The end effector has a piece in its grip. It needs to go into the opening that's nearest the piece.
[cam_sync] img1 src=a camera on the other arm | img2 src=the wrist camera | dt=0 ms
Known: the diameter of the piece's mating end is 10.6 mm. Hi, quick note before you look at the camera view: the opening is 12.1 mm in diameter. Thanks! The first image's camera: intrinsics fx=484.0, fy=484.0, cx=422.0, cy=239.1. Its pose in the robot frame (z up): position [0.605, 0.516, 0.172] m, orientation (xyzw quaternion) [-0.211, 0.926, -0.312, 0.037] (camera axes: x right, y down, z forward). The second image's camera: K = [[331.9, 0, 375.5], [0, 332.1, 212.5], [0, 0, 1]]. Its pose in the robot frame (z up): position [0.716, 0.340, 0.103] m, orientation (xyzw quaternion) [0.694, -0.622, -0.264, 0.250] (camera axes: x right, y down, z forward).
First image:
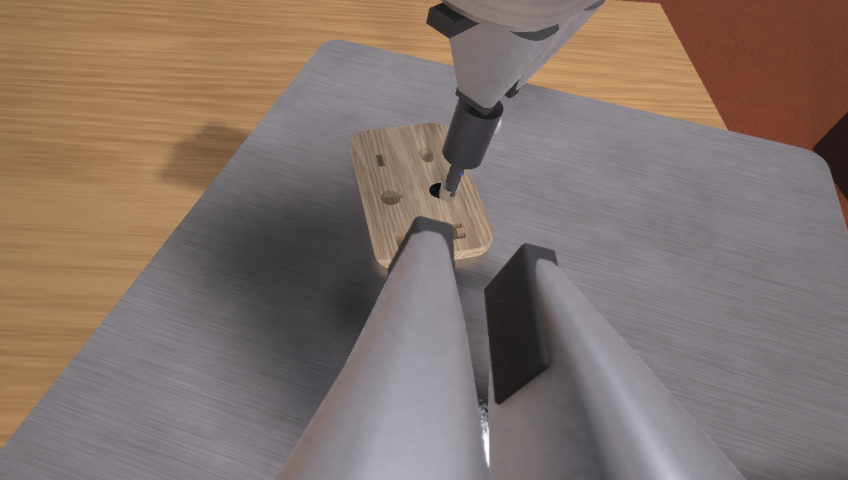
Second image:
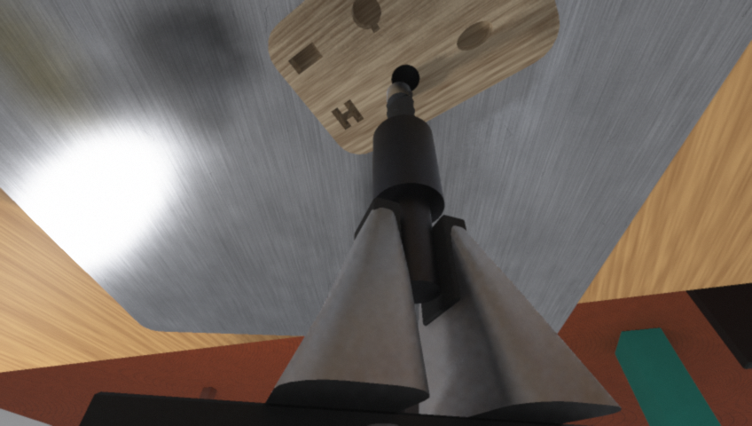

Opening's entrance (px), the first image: (439, 190)
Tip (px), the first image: (447, 195)
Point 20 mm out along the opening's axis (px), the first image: (442, 166)
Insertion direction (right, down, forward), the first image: [-0.06, 0.59, 0.80]
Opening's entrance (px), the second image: (405, 79)
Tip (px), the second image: (398, 92)
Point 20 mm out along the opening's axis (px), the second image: (406, 99)
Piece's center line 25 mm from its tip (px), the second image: (401, 127)
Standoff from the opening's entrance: 0.9 mm
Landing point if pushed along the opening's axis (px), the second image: (398, 91)
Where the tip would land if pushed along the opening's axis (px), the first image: (446, 196)

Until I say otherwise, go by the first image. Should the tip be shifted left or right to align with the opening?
Left

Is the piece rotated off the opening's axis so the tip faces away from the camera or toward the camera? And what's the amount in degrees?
1° toward

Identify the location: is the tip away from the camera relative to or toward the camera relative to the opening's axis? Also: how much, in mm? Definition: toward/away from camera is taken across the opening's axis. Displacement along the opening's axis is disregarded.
3.7 mm toward

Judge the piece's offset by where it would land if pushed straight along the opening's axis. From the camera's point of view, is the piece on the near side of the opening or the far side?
The near side.

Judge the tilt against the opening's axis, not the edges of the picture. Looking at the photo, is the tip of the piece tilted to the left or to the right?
To the left.
